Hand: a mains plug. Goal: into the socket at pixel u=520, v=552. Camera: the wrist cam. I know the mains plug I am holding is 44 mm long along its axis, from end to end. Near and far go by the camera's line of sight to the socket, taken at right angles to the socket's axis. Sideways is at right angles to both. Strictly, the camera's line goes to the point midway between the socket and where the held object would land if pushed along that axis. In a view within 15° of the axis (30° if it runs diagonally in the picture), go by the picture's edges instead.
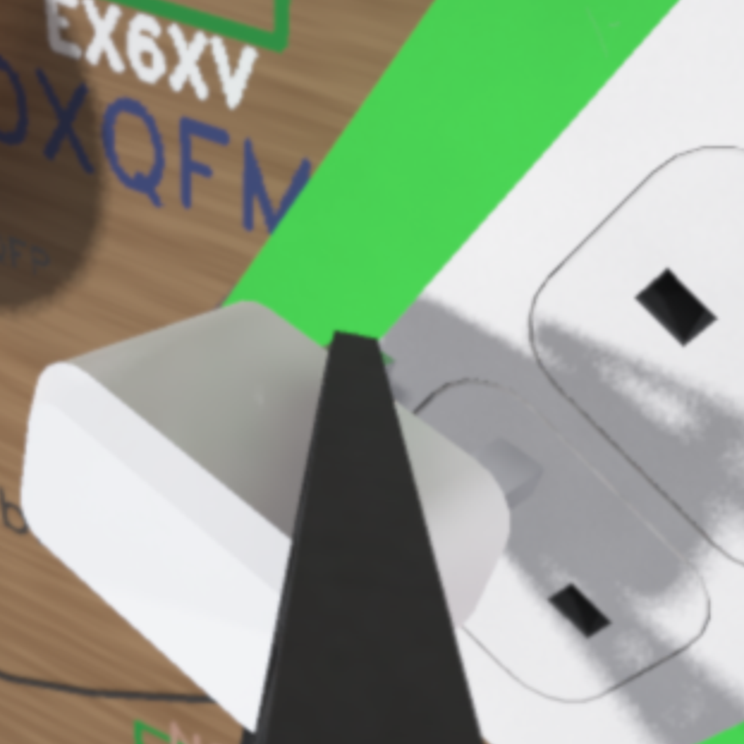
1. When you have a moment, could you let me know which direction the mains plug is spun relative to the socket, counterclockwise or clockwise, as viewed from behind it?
Counterclockwise

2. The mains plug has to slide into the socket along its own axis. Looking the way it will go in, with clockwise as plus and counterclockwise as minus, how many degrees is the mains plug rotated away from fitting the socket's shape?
-21°

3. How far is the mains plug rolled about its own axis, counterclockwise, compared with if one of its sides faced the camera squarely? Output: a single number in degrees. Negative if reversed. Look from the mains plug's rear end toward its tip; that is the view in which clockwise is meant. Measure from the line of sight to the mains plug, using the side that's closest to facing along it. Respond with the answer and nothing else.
33

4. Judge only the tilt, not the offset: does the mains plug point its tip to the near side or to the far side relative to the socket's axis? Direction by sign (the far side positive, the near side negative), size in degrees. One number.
2

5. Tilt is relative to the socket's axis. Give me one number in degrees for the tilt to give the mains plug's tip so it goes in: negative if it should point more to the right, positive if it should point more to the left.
+12°

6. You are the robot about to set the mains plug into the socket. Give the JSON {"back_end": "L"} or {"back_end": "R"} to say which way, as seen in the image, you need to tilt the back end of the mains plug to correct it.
{"back_end": "R"}

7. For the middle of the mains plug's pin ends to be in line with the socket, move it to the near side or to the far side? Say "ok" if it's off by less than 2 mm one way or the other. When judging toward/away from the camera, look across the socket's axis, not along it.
Far side

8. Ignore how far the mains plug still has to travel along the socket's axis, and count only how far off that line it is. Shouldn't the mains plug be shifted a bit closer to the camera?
No

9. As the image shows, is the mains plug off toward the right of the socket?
No

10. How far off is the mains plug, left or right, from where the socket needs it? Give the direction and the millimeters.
18 mm left

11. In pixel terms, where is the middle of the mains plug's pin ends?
[444, 410]

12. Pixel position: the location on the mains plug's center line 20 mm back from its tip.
[331, 470]

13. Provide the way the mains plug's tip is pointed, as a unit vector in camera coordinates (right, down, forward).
[0.58, -0.36, 0.73]

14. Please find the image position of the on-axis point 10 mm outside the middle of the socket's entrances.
[489, 597]

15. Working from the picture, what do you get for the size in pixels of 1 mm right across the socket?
7.6

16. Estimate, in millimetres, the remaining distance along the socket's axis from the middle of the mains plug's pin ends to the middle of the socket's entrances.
9 mm

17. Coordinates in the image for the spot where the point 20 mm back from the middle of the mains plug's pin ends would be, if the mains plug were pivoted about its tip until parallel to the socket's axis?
[357, 502]

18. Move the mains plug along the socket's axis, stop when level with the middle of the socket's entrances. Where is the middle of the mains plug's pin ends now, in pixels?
[477, 374]
